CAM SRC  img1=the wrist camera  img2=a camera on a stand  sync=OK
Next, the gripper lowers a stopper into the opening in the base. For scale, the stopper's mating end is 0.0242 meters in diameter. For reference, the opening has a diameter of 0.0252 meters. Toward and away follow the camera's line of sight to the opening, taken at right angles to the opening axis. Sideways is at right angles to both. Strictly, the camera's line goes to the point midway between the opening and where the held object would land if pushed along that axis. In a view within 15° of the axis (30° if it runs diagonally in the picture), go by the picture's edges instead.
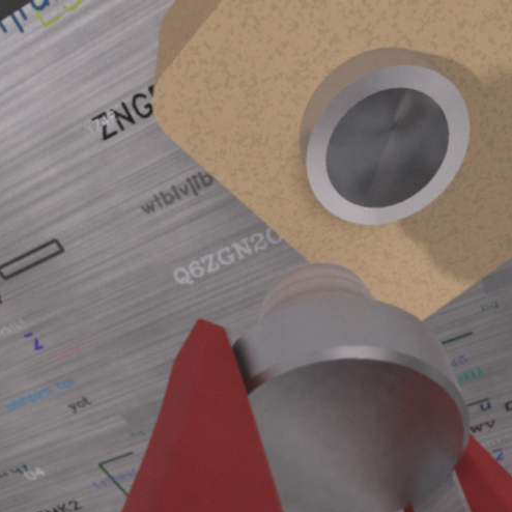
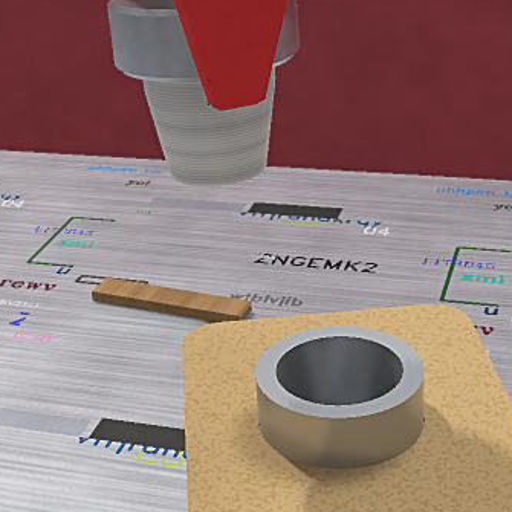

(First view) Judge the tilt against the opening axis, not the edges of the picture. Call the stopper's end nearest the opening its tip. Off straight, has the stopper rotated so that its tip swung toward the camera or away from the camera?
Away from the camera
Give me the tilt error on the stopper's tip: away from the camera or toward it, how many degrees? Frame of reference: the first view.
Away from the camera, 3°
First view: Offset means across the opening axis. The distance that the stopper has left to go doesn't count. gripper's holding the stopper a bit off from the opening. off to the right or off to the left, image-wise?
to the left
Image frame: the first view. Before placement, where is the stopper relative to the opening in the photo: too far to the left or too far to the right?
It's too far to the left.
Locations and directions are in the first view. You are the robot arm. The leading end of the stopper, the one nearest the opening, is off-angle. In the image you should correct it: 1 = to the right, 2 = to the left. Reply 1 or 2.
2
